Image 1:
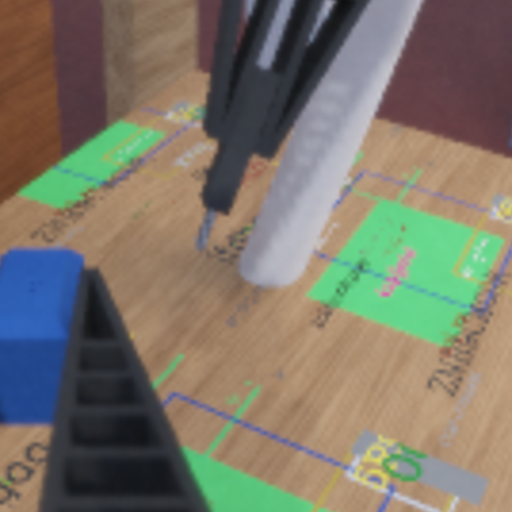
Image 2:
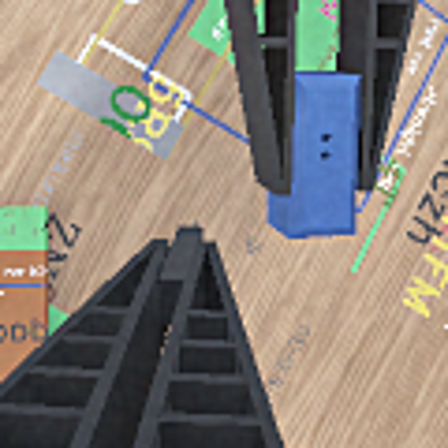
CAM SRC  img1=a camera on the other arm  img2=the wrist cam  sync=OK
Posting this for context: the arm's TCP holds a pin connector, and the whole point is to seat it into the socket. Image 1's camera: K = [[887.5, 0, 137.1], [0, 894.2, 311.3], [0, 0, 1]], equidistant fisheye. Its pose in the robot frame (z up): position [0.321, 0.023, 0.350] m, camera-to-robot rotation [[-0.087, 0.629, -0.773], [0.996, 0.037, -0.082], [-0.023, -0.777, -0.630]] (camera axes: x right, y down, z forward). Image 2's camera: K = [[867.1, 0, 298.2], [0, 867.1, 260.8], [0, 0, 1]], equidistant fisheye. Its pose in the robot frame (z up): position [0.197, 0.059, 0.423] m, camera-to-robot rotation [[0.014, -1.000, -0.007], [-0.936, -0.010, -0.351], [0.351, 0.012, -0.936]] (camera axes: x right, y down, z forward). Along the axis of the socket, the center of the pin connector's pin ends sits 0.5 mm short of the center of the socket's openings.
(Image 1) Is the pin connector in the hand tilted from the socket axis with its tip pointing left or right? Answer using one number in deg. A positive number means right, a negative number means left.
-19

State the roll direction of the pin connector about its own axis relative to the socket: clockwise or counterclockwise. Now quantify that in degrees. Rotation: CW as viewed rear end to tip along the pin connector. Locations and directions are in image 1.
Can't tell exactly from this view: probably between 18° clockwise and 17° counterclockwise. I'd look again from closer, or from another side.

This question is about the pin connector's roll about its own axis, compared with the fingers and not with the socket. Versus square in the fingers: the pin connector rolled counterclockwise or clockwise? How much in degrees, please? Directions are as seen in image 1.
Unclear from this view: somewhere between 21° clockwise and 15° counterclockwise. I'd look again from closer, or from another side.

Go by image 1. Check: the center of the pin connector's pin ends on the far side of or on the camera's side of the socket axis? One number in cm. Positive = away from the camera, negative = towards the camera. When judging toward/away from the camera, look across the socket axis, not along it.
1.47

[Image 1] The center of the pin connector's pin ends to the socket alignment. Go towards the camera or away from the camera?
towards

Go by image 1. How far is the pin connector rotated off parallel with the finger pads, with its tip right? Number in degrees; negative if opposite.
0

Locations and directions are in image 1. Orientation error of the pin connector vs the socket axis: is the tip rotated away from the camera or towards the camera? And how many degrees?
5° towards

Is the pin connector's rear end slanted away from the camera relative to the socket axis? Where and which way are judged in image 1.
yes
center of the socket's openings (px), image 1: [32, 285]
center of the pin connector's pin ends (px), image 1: [198, 247]
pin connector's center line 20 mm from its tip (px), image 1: [240, 133]
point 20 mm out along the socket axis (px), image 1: [27, 155]
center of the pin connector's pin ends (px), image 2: [195, 233]
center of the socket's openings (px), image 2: [326, 147]
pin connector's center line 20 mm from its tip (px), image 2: [183, 274]
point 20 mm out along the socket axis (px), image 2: [369, 164]
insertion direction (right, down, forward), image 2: [-0.34, -0.27, 0.90]
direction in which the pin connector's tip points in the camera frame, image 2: [-0.01, -0.37, 0.93]
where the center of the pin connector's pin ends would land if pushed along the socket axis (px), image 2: [195, 232]
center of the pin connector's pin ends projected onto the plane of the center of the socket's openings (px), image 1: [198, 250]
